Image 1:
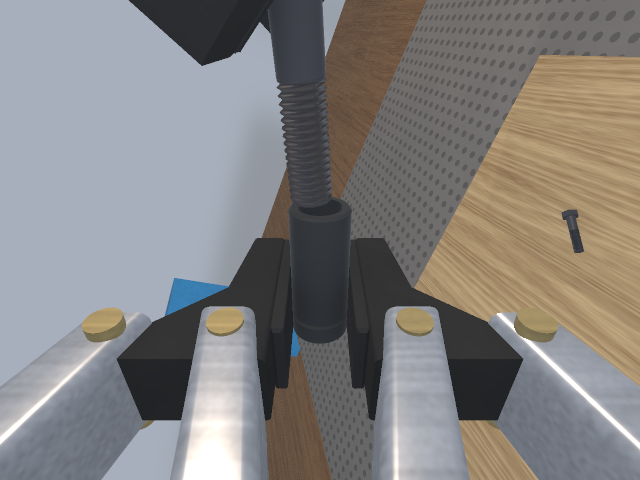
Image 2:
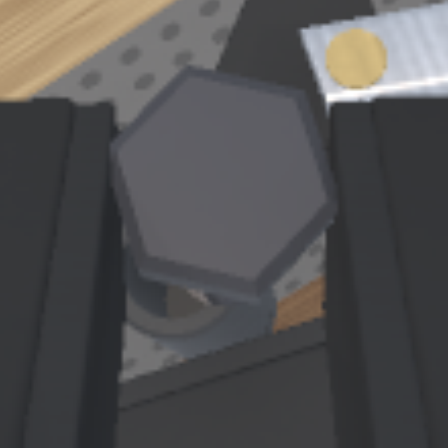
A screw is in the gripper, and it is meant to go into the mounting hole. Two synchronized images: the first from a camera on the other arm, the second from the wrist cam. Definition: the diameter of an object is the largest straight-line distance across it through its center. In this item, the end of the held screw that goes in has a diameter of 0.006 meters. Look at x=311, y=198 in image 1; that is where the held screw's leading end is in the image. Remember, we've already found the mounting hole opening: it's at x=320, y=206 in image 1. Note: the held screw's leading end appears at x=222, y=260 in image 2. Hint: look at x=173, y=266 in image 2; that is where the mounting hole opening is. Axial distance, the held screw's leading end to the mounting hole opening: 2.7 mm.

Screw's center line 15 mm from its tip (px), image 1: x=301, y=84
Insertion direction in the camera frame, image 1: [0.00, 0.88, 0.47]
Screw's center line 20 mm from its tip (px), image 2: x=222, y=213
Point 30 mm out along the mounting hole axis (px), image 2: x=73, y=173
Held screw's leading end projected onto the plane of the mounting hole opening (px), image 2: x=227, y=266
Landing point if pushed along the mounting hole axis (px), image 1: x=311, y=215
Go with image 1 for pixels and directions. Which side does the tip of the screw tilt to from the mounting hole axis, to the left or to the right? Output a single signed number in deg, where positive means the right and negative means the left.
4
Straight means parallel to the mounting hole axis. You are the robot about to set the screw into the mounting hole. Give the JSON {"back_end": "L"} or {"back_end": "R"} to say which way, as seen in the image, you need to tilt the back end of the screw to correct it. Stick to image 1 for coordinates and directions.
{"back_end": "R"}
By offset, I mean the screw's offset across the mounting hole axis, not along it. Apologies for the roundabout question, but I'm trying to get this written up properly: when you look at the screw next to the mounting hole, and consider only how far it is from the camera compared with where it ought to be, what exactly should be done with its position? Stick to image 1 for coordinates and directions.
Move it farther from the camera
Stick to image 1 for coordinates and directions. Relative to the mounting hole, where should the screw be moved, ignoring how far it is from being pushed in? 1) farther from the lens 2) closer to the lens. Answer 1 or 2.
1
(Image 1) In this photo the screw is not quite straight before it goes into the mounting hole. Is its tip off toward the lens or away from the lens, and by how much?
Away from the lens, 6°
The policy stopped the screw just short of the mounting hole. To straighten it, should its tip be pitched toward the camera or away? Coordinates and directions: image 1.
Its tip should be pitched toward the camera.
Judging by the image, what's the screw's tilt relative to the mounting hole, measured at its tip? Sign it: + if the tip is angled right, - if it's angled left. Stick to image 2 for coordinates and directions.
-7°
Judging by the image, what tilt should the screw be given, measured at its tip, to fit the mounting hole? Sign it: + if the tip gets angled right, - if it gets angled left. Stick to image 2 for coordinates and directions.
7°
